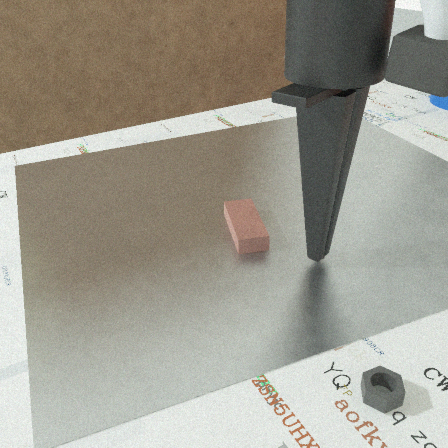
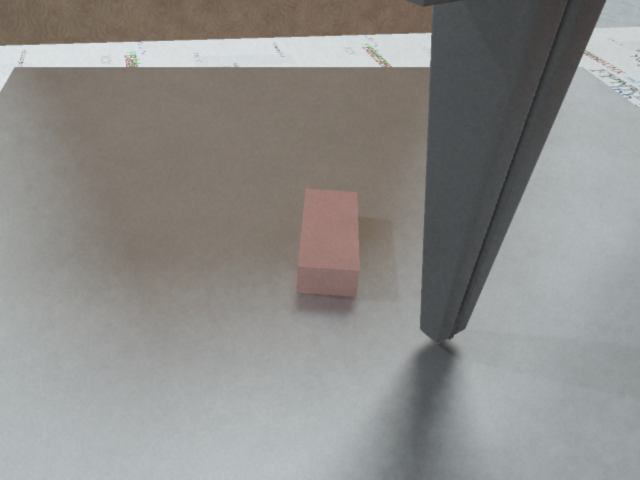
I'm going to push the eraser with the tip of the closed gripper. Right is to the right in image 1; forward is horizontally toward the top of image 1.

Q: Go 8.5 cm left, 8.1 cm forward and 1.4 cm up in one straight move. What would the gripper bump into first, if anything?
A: The eraser
